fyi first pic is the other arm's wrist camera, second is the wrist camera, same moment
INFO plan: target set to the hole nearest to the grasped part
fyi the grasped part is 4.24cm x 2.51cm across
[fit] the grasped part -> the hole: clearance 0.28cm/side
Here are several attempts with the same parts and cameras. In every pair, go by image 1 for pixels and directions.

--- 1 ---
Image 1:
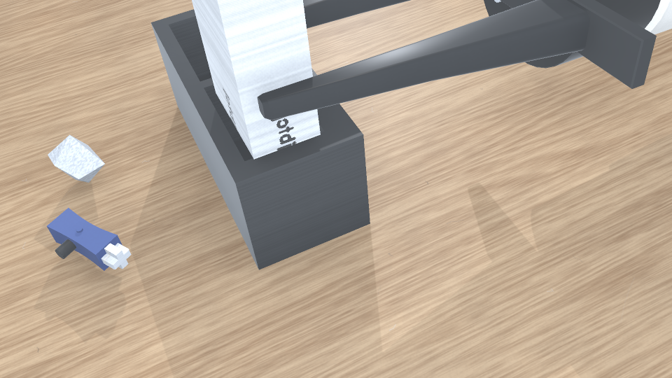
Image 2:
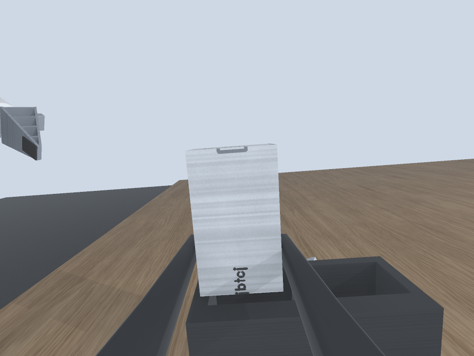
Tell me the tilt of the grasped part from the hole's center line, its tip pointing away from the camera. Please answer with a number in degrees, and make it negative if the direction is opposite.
0

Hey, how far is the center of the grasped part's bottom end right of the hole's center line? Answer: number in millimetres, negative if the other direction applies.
+1.3

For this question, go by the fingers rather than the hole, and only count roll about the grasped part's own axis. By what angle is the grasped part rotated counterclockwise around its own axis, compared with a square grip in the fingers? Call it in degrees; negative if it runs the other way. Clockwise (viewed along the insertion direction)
0

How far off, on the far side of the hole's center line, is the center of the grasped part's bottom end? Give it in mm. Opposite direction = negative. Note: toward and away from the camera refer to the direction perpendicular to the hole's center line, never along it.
-6.7

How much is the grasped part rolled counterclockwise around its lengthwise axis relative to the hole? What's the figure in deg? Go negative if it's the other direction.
0
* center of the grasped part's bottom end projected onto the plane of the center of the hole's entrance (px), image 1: (267, 119)

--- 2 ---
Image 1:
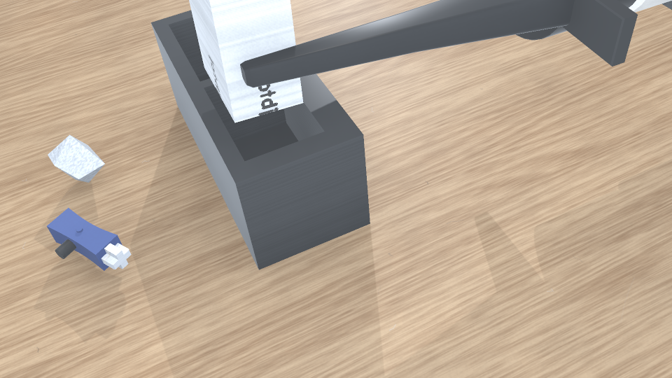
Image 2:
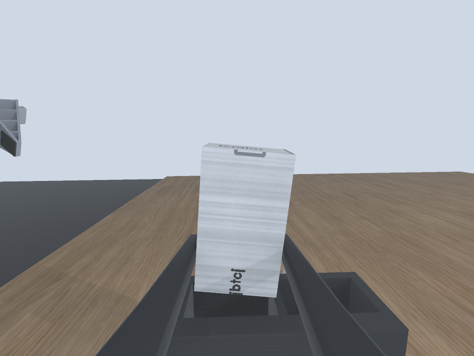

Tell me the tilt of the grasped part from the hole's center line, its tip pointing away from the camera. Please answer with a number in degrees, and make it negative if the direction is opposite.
-6

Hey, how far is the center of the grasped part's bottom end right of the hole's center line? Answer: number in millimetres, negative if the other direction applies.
-1.7

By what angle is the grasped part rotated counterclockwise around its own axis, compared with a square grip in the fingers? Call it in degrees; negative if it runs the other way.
0

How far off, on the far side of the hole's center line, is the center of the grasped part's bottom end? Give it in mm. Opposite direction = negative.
+2.4

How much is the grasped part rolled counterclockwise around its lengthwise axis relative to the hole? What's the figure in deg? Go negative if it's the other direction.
-2
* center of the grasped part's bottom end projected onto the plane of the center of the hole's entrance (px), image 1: (256, 105)

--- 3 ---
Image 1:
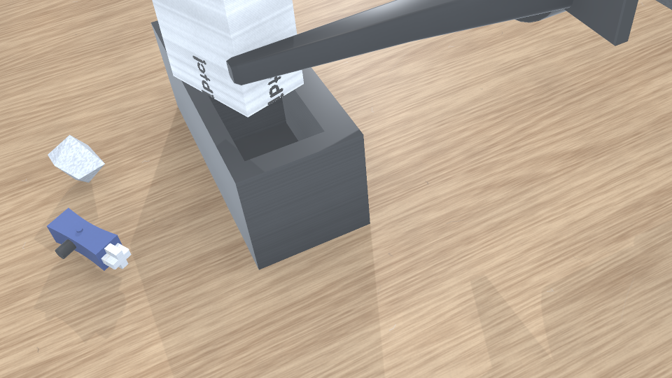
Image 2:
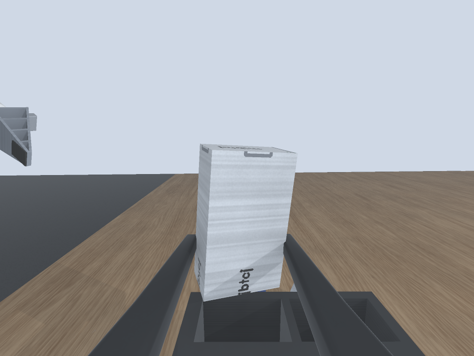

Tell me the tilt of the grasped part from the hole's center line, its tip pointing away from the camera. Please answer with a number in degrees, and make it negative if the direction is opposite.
-5

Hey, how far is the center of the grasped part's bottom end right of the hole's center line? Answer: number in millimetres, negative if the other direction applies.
-6.3

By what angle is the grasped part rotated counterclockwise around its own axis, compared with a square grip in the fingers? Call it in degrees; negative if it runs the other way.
+20

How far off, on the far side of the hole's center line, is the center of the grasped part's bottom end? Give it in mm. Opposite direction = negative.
-5.1

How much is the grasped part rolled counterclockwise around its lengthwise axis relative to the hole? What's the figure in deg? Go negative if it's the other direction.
+21
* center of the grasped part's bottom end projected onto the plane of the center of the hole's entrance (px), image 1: (246, 120)

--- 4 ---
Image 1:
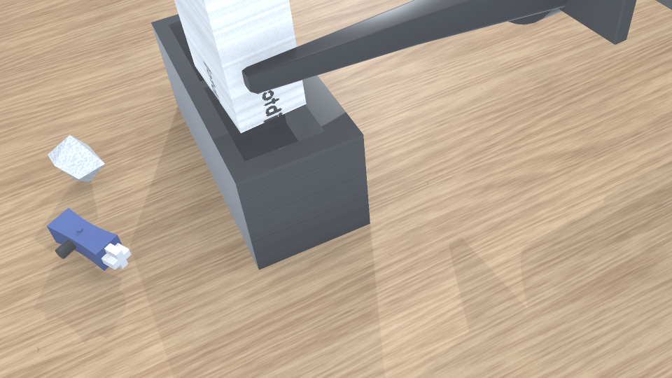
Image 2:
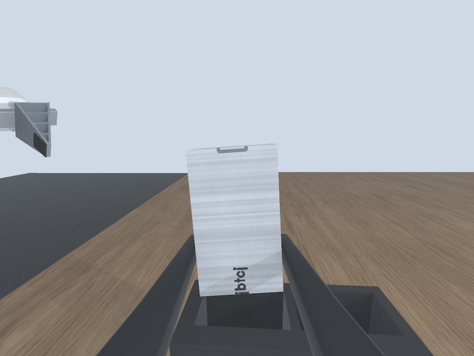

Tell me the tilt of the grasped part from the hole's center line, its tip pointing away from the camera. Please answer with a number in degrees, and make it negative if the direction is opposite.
+4

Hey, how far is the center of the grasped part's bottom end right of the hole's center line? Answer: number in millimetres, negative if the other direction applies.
-2.7

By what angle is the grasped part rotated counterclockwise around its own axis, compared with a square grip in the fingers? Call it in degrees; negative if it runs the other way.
0

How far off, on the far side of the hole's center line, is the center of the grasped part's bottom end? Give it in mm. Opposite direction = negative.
-1.9

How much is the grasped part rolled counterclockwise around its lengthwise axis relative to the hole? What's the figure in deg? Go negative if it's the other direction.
+4
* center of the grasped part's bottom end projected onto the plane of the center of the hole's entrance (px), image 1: (254, 113)

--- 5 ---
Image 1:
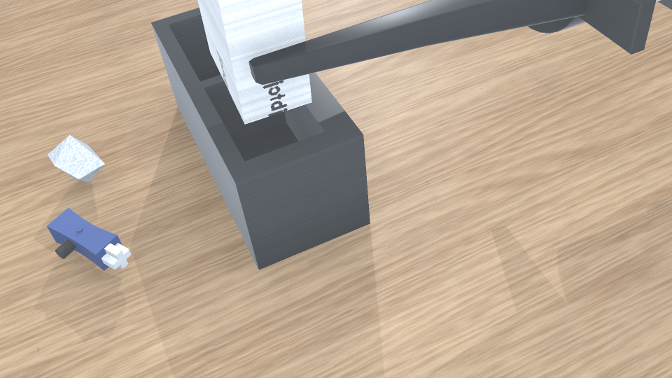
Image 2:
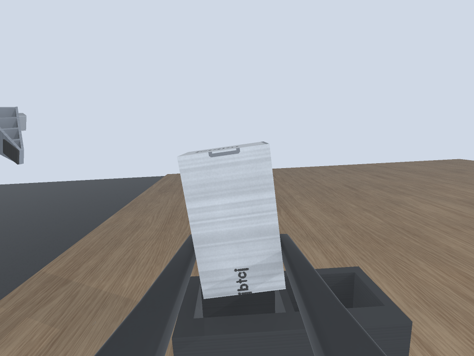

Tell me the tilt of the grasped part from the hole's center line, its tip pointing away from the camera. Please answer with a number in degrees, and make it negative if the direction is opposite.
+5

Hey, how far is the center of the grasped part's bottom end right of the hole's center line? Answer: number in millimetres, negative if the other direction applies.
+1.6

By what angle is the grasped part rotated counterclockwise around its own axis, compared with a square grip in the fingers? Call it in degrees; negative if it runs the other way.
0

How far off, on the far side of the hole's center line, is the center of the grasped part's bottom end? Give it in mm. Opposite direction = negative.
+3.8

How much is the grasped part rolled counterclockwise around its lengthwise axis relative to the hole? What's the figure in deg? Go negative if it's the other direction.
-2
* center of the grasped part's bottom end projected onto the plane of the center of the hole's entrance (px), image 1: (264, 101)

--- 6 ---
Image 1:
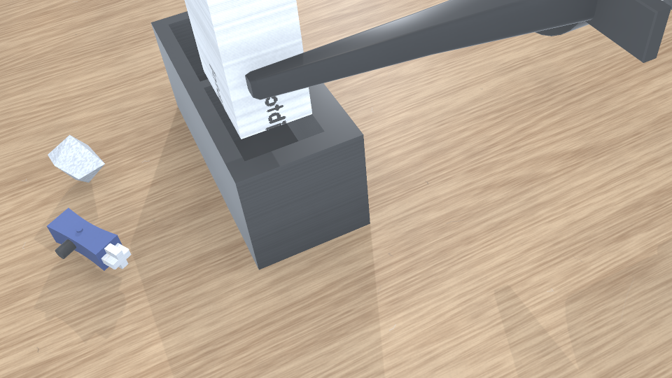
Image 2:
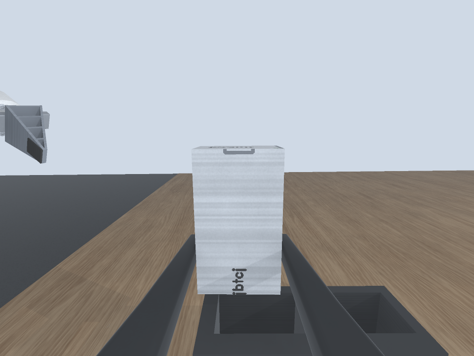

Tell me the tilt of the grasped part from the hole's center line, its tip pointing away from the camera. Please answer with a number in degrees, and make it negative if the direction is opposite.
0

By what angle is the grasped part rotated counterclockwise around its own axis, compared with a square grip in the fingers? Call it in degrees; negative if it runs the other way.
-1

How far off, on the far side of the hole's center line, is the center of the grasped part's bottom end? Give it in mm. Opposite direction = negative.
-11.8

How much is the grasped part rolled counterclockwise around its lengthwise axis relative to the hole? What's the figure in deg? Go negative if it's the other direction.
-1
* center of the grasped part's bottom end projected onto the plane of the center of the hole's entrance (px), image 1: (263, 128)
